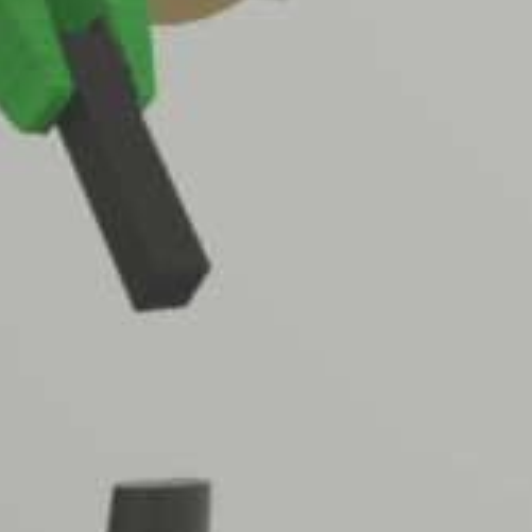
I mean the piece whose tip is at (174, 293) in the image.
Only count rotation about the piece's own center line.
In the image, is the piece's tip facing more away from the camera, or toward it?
Toward
